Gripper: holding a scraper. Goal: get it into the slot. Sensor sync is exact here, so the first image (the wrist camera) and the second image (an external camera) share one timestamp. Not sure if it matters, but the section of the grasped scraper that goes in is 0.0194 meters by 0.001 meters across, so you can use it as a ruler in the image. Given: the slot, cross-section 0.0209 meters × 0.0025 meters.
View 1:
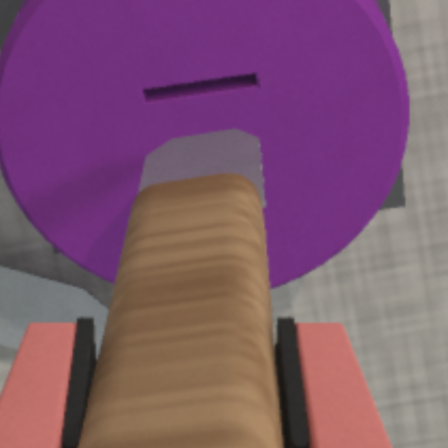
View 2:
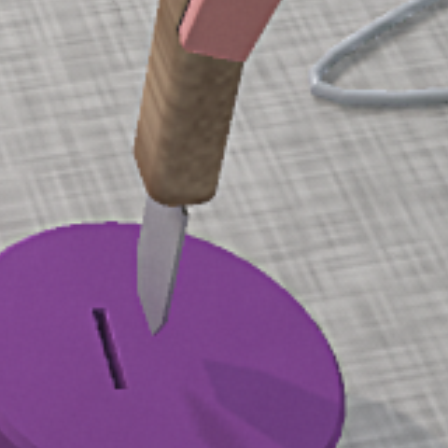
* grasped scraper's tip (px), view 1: (203, 134)
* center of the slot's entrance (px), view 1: (200, 88)
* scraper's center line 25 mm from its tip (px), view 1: (200, 186)
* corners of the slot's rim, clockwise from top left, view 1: (142, 90), (255, 74), (257, 86), (145, 103)
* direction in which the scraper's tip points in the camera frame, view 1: [0.04, -0.36, 0.93]
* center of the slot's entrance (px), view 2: (110, 348)
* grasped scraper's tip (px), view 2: (146, 314)
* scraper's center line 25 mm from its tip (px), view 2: (164, 222)
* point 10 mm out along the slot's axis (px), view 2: (123, 313)
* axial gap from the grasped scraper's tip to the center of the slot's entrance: 10 mm
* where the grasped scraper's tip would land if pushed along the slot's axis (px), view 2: (133, 349)
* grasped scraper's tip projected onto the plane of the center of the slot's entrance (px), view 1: (203, 111)
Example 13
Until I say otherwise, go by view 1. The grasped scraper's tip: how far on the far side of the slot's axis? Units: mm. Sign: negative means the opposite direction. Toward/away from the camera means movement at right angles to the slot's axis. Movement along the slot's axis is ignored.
+5
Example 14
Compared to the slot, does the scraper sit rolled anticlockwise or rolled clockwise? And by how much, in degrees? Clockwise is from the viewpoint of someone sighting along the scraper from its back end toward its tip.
1° anticlockwise
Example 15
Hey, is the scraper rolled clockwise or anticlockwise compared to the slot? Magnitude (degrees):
1° anticlockwise
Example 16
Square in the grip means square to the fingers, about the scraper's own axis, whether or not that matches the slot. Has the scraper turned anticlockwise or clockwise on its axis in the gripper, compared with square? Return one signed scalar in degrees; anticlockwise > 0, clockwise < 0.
+10
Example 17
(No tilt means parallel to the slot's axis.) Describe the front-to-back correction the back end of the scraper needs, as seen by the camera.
Leaning away from the camera
